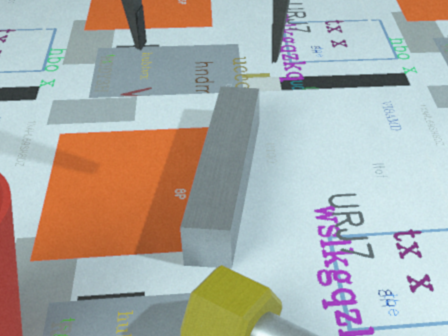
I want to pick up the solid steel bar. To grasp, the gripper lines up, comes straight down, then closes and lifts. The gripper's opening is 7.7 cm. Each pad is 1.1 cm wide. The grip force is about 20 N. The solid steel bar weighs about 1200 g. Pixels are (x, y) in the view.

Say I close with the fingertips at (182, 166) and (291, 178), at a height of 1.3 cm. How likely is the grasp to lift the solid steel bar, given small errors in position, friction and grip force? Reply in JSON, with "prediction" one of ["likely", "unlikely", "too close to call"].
{"prediction": "likely"}
